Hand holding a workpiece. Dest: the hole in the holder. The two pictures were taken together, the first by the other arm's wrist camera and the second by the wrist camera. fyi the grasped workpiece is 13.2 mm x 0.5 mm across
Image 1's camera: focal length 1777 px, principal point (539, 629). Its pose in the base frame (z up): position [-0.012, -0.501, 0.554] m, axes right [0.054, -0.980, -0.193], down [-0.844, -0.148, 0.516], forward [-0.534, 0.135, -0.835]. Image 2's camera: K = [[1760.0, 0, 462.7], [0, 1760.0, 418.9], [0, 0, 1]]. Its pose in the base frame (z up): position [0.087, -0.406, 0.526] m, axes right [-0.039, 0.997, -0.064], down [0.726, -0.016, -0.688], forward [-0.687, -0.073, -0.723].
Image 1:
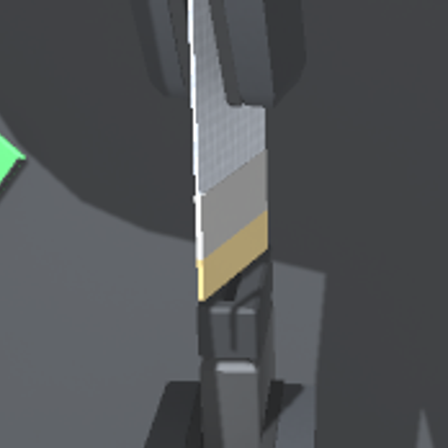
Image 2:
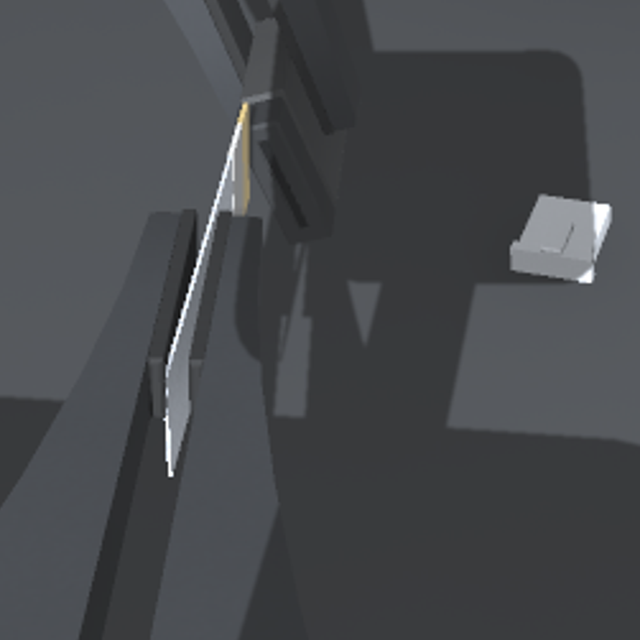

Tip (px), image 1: (234, 273)
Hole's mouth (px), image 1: (235, 273)
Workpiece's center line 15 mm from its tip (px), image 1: (230, 118)
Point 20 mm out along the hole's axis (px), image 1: (227, 70)
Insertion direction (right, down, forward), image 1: [-0.05, 0.84, 0.54]
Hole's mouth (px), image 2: (283, 186)
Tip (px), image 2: (246, 151)
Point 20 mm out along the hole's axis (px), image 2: (264, 299)
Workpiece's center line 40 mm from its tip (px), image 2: (180, 383)
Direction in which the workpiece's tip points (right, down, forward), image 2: [0.08, -0.69, 0.72]
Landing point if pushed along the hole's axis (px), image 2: (250, 133)
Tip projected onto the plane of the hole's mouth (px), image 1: (235, 306)
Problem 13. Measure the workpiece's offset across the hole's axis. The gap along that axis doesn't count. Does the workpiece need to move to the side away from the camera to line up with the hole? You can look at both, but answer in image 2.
Yes
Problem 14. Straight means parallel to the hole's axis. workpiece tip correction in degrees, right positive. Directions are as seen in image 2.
-3
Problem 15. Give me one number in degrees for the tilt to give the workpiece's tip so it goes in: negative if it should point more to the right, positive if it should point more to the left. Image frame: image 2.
+3°
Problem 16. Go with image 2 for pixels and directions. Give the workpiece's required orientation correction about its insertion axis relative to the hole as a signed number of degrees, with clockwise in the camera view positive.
-21°
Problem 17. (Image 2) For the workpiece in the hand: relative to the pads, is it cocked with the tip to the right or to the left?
Right
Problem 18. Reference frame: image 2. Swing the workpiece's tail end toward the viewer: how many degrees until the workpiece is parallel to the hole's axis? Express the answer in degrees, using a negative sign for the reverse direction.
-2
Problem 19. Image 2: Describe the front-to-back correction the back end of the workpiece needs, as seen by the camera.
Leaning away from the camera
